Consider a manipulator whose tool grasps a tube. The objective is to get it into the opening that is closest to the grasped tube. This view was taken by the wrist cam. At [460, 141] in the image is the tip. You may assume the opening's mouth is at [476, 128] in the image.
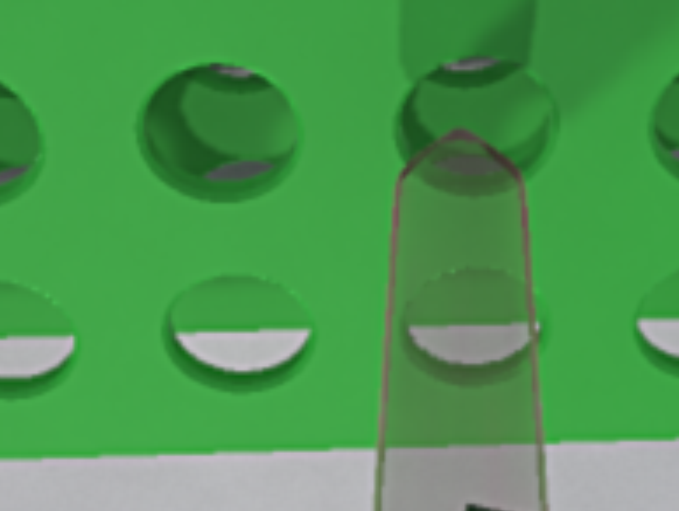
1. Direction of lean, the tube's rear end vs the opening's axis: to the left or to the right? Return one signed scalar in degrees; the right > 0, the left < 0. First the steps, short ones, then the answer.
Tip at [460, 141]
50 mm back along its center line: [460, 435]
If it were straight, that would be at [486, 463]
The difference has a component of 22.9 px to the left
At about 12.17 px/mm, that's 22.9 / 12.17 = 1.9 mm
Its rear end leans asin(1.9 / 50) = 2° that way, so its tip points to the right
Final answer: -2
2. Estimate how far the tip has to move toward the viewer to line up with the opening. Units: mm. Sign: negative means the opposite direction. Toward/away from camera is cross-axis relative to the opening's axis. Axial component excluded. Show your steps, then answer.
Tip at [460, 141], opening at [476, 128]
Gap along the axis ≈ 0.3 mm
Pushed straight in, it lands at [459, 139]
Its miss has a component of 10.3 px away from the viewer
Scale that way ≈ 7.86 px/mm
Offset = 10.3 / 7.86 = 1.3 mm
Final answer: +1.3
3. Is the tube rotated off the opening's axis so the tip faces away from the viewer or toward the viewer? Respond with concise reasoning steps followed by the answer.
If it were straight, the tube would be seen about 32° from end-on
It's seen about 29° from end-on
Its rear end leans 32 - 29 = 3° toward the viewer, so its tip points away from the viewer
Final answer: away
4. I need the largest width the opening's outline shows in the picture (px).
153 px
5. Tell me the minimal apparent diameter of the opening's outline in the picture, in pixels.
129 px
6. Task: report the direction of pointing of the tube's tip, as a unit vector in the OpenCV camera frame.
[0.00, -0.50, 0.86]
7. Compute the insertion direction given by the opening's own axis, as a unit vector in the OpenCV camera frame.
[-0.04, -0.56, 0.83]
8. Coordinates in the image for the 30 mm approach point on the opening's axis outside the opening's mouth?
[493, 298]
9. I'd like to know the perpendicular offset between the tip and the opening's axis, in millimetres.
2.3 mm
